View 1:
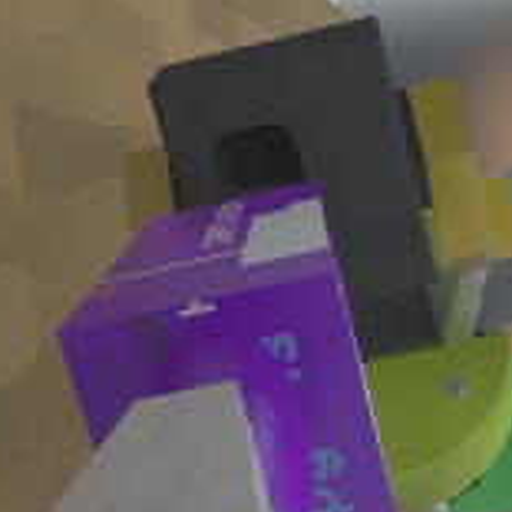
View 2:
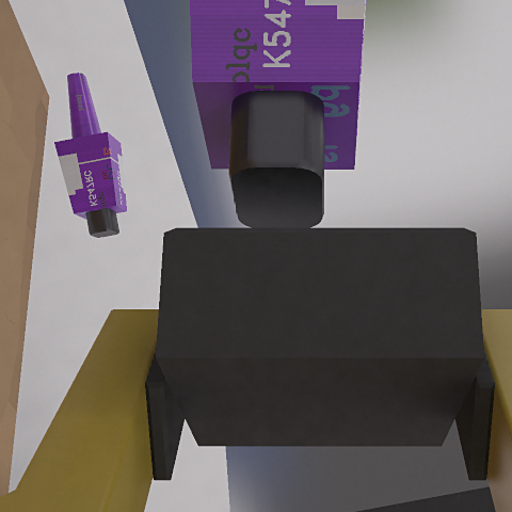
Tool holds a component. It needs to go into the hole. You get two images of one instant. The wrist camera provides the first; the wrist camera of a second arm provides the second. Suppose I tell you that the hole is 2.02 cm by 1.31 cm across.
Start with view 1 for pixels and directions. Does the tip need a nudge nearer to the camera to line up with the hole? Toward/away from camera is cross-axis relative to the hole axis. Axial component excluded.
Yes

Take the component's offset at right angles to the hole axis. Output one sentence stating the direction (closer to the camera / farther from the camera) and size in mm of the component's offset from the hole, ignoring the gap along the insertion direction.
The component is 4.8 mm farther from the camera.

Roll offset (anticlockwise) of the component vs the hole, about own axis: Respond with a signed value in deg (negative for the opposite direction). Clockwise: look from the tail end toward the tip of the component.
-0.3

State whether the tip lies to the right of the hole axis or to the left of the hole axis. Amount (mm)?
1.0 mm right

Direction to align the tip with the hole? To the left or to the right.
Left

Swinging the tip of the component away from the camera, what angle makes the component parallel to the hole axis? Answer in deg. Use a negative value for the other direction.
0.5

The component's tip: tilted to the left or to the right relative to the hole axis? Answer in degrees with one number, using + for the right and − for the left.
-0.4

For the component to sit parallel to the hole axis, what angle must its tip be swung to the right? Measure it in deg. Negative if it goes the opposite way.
0.4
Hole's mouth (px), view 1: (264, 189)
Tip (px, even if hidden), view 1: (261, 248)
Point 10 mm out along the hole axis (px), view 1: (260, 210)
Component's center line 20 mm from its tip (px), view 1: (251, 309)
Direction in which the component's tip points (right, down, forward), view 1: [0.00, -0.25, 0.97]
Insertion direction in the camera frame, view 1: [0.01, -0.24, 0.97]
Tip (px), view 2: (278, 200)
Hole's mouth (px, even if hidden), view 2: (286, 294)
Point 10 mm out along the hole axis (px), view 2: (286, 229)
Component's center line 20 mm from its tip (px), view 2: (280, 76)
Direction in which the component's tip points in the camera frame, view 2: [0.00, 0.93, -0.37]
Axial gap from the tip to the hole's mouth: 12.1 mm
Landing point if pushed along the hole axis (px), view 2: (276, 281)
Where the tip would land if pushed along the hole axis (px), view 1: (266, 219)

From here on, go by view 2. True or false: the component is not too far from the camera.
True
